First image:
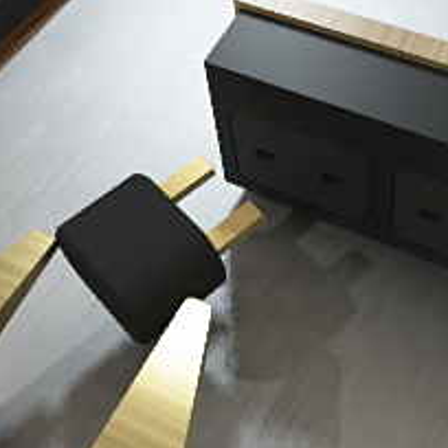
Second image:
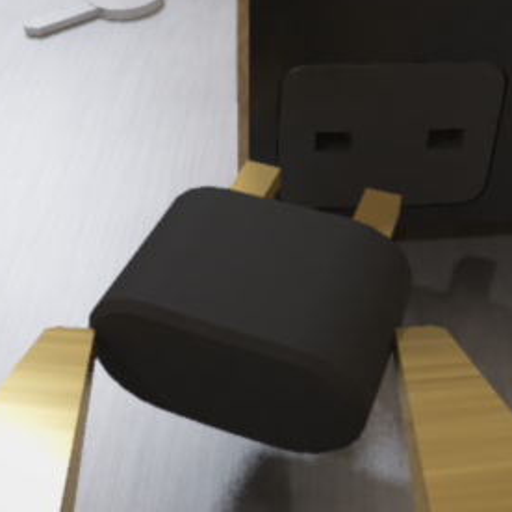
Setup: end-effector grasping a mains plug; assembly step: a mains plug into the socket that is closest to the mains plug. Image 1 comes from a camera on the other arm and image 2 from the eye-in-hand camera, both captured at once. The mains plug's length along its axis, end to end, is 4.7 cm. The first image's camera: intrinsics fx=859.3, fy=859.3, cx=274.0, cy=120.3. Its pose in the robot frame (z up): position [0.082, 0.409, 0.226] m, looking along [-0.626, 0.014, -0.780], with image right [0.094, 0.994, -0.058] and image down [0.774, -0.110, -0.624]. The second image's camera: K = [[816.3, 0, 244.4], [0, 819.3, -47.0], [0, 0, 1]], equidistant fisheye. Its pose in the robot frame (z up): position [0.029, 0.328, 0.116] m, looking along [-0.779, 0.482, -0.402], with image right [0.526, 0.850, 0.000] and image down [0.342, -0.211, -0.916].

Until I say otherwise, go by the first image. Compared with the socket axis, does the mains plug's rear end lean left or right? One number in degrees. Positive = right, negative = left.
-20.6
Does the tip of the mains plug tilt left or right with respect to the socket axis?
Right
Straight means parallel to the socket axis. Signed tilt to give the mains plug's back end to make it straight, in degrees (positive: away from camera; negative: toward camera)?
-7.7°
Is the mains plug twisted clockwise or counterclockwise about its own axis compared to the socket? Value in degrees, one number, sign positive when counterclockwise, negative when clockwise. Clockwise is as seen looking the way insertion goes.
0.0
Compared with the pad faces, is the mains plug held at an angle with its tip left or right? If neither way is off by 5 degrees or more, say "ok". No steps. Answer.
Right
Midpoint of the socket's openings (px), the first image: (298, 168)
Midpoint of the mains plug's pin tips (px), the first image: (232, 186)
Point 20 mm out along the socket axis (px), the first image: (267, 221)
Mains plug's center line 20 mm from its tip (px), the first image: (177, 228)
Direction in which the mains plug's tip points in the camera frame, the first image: [0.75, -0.54, 0.39]
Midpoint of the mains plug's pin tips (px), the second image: (323, 185)
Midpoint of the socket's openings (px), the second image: (390, 140)
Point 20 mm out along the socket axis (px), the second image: (406, 209)
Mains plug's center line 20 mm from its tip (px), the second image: (284, 260)
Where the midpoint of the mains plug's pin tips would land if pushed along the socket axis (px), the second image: (317, 137)
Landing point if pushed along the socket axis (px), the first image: (255, 150)
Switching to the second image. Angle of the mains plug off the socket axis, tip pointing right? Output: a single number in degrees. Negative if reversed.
21.3
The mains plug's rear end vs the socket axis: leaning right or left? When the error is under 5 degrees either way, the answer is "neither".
Left
